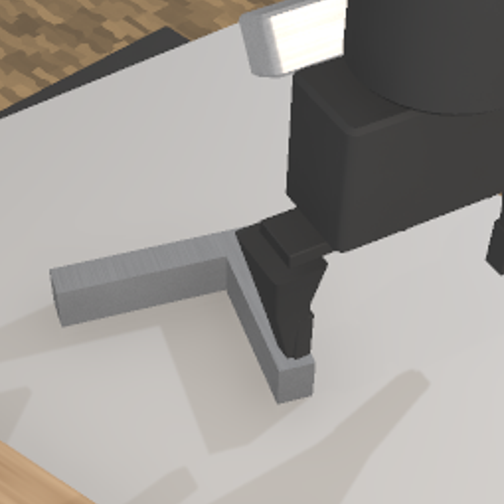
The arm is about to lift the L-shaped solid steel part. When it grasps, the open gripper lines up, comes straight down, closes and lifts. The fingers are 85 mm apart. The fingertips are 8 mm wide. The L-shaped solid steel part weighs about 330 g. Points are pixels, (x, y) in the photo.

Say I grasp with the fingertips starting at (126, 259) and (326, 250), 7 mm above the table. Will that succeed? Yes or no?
No
